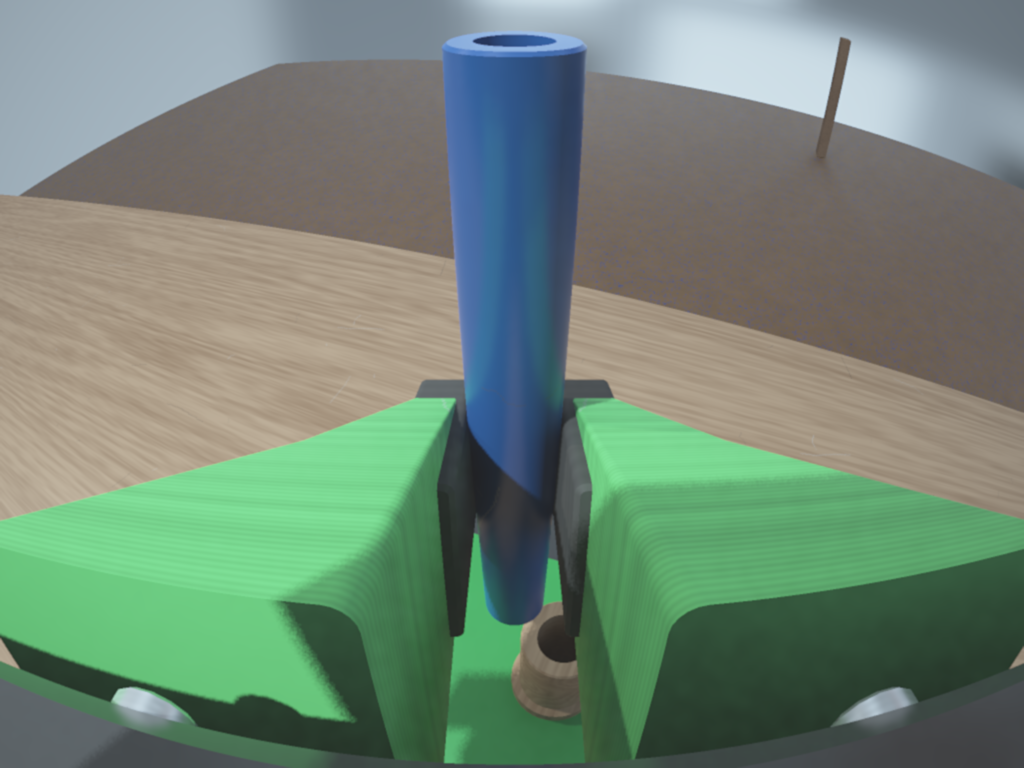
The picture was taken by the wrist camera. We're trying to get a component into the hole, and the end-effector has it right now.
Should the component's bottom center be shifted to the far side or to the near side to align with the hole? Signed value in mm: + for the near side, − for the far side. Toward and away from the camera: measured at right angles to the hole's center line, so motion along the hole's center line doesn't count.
+1

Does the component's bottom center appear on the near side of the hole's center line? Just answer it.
no

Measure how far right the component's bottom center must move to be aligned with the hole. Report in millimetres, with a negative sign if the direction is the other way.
+10
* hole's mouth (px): (563, 638)
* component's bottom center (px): (514, 599)
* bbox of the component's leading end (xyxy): [485, 573, 543, 625]
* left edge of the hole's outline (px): (537, 636)
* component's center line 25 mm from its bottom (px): (514, 530)
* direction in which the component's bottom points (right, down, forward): [0.00, 0.73, 0.69]

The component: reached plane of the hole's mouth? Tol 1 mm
no
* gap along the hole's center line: 15 mm
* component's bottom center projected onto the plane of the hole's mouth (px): (514, 629)
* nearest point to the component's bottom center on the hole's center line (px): (570, 609)
